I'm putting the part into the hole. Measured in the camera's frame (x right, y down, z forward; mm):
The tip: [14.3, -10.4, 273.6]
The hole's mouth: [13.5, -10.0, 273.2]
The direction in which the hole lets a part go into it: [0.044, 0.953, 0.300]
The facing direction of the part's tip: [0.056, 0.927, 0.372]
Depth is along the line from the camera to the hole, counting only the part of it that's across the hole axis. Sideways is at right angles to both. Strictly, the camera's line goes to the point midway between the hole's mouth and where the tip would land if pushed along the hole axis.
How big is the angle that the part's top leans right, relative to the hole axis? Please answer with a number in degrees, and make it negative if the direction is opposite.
-1
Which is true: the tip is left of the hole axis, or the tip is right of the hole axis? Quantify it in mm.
0.8 mm right
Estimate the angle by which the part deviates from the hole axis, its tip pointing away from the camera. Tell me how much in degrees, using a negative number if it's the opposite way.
4
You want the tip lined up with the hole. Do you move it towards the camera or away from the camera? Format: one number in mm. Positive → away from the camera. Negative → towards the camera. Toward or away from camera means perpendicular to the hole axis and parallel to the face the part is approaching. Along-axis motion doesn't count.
-0.5
